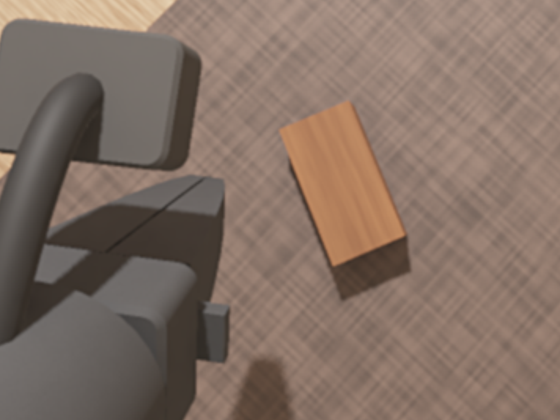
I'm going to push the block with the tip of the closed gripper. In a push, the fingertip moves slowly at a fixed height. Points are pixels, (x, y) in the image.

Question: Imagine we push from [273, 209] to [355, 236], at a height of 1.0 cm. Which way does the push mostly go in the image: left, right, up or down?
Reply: right

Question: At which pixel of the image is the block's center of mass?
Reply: [344, 183]

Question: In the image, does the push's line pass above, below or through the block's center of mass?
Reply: Below it

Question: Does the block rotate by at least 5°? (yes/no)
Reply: yes
